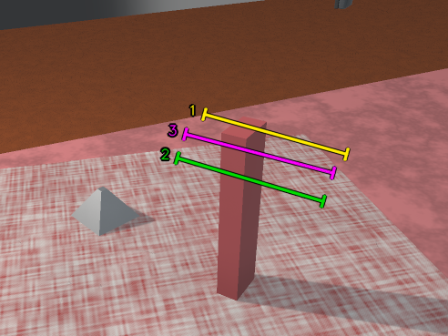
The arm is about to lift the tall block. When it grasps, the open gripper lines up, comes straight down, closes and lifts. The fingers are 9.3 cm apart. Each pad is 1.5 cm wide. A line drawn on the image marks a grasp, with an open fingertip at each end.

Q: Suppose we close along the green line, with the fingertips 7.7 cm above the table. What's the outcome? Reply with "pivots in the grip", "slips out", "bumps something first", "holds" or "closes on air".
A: holds
